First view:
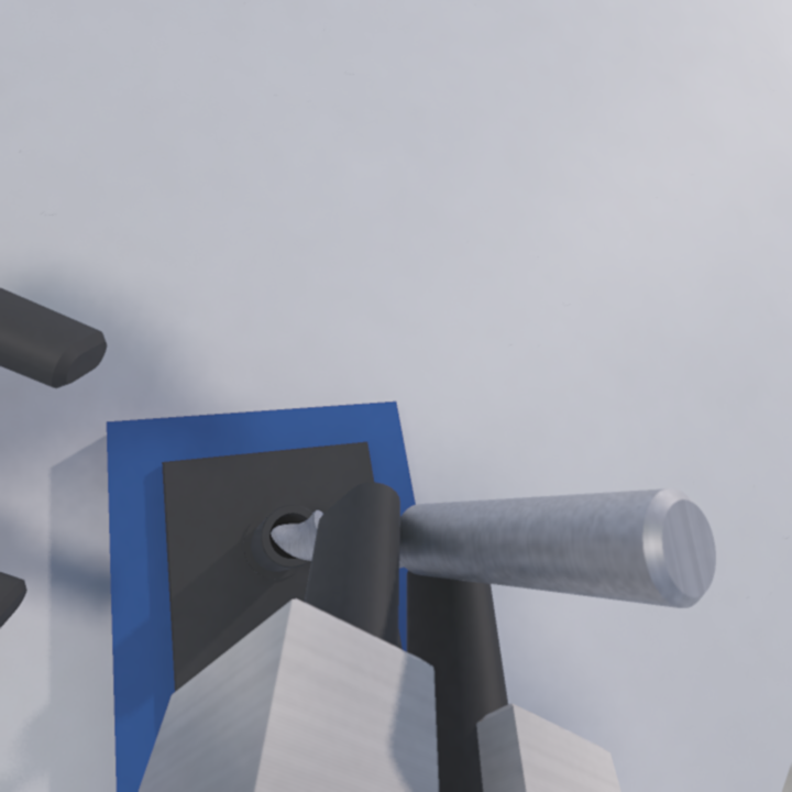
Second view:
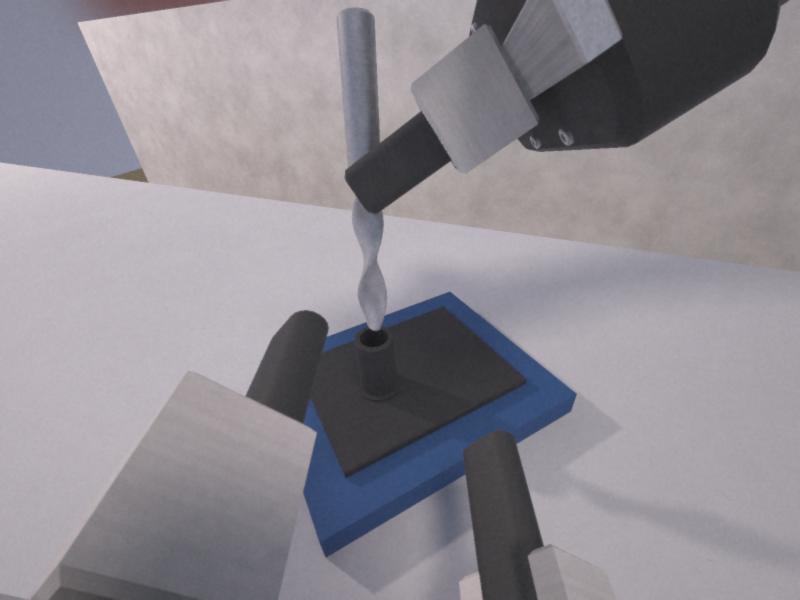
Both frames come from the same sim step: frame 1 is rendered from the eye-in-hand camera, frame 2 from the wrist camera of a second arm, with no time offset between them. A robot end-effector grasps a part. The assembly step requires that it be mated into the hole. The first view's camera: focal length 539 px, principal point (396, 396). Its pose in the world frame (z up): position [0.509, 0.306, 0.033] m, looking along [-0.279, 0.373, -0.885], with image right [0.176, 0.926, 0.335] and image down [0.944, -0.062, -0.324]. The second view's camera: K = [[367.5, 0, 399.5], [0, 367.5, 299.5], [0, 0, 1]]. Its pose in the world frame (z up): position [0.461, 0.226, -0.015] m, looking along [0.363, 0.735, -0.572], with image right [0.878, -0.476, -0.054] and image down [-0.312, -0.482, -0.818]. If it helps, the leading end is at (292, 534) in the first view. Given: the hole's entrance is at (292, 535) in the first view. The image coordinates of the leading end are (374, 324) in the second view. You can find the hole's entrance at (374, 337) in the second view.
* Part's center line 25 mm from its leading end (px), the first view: (338, 536)
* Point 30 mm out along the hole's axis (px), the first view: (316, 521)
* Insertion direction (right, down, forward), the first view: [-0.33, 0.32, 0.88]
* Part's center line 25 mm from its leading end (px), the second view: (370, 261)
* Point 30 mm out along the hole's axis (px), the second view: (365, 272)
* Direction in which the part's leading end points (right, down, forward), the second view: [0.03, 0.93, 0.36]
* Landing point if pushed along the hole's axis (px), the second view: (375, 338)
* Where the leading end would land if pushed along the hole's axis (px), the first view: (288, 537)
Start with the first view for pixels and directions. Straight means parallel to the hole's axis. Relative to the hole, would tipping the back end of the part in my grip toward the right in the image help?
No
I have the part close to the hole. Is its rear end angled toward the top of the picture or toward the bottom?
Bottom
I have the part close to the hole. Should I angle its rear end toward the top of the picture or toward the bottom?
Top
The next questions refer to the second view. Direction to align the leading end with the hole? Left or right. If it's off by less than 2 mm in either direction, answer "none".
none
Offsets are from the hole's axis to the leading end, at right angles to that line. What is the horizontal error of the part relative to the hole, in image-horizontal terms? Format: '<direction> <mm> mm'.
right 0.7 mm
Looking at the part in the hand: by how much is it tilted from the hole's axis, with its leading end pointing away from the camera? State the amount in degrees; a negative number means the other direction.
-13.6
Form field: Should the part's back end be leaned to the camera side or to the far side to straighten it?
The back end should be leaned 13.6° to the camera side.
